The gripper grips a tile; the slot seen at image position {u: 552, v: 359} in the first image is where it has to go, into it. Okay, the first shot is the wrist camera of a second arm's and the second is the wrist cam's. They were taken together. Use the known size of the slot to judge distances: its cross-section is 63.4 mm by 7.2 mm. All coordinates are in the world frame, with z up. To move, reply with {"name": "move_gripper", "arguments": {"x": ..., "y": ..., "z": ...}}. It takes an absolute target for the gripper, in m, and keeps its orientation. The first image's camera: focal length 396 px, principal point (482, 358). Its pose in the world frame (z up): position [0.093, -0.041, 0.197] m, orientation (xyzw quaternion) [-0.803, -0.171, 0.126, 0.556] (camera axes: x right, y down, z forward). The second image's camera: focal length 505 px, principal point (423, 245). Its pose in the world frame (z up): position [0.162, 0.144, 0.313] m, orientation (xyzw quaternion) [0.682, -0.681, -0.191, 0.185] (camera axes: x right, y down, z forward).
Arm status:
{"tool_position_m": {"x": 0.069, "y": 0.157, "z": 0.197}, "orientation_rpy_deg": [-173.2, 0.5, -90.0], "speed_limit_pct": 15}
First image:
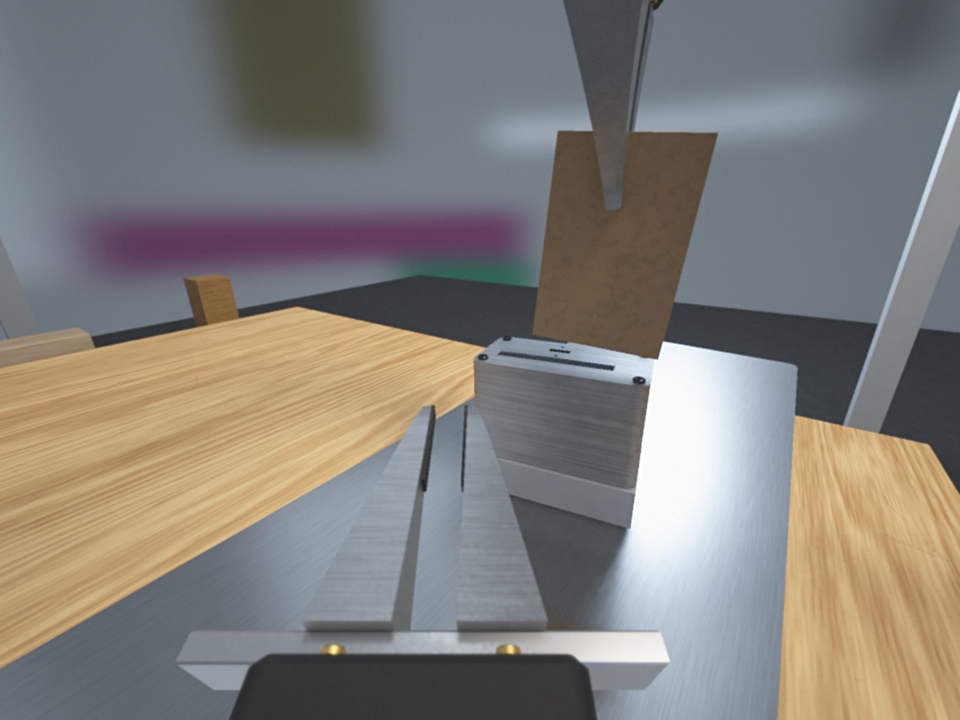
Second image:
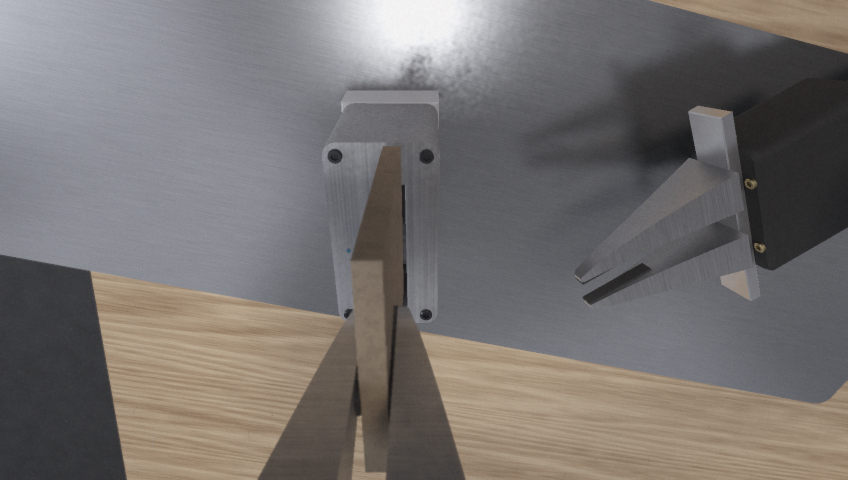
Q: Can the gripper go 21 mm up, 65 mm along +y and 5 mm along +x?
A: {"name": "move_gripper", "arguments": {"x": 0.074, "y": 0.222, "z": 0.218}}
